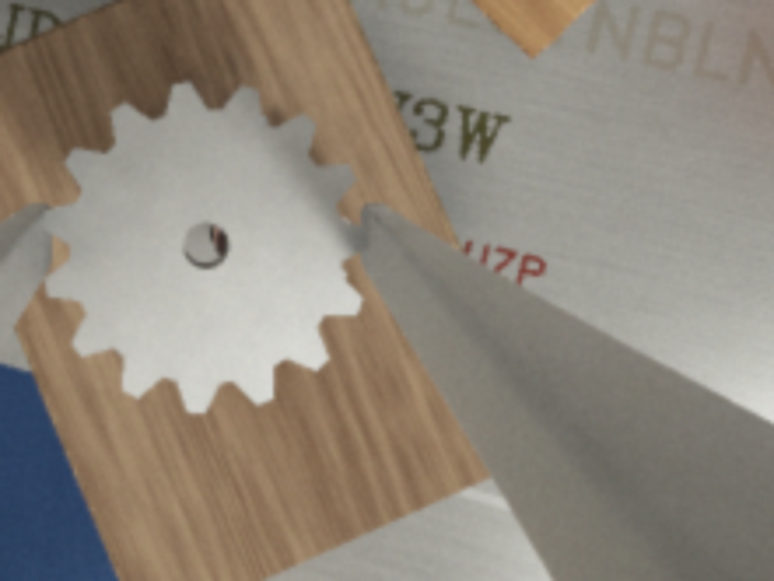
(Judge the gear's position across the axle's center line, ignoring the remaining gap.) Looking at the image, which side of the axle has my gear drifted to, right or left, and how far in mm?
Left, 4.8 mm
